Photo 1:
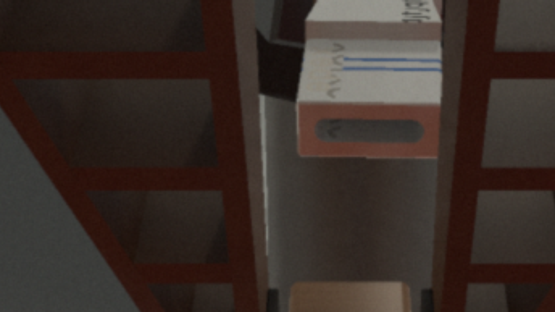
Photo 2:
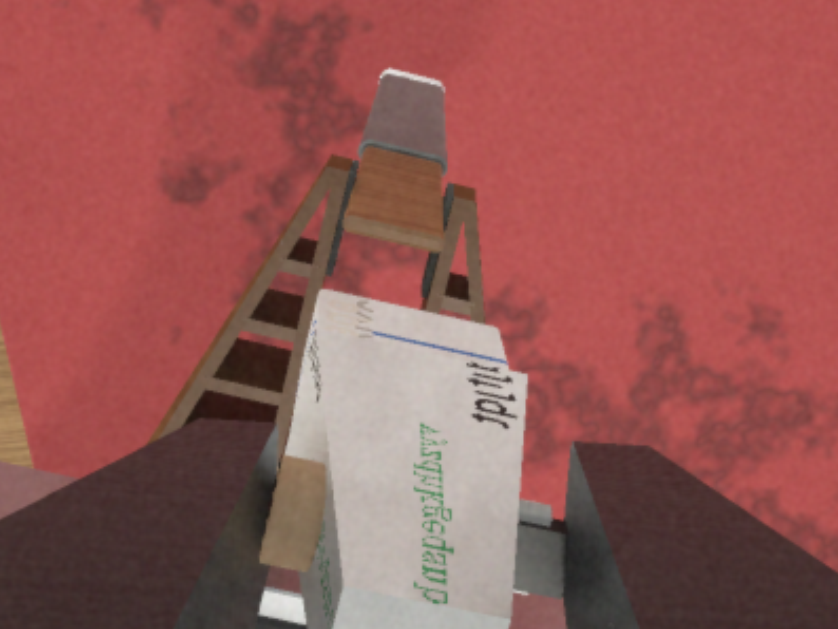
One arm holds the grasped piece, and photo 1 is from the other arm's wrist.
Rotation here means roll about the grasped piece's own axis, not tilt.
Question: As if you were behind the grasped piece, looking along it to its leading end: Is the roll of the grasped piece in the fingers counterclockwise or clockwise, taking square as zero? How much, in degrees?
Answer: Clockwise, 11 degrees

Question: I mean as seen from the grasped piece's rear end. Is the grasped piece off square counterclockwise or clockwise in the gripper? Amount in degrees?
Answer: Clockwise, 11 degrees
